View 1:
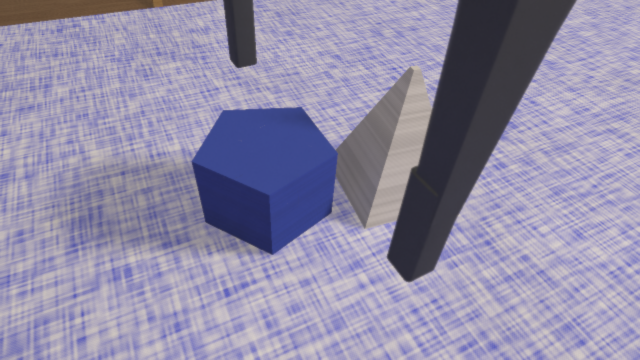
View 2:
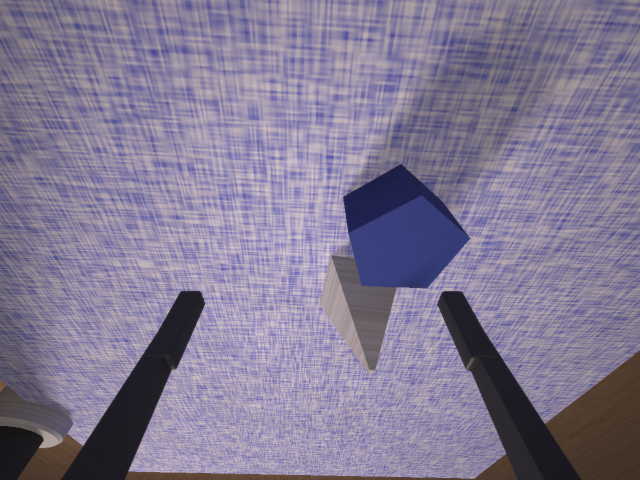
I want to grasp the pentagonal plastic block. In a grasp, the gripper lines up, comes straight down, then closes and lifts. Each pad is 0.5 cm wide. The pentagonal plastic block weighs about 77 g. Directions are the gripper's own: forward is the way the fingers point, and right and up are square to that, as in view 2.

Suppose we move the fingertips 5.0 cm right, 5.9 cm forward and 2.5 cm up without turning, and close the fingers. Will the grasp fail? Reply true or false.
true

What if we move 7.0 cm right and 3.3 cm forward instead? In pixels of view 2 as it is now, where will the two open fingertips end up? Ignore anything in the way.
[369, 246] and [558, 246]

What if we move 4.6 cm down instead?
[227, 361] and [414, 362]

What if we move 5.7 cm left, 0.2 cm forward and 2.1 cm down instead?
[90, 326] and [297, 327]

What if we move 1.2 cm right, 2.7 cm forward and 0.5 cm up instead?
[246, 246] and [446, 246]

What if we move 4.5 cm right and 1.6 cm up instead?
[318, 266] and [577, 267]

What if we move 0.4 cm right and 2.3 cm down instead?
[225, 333] and [434, 334]

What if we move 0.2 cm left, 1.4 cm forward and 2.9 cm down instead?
[225, 315] and [410, 315]
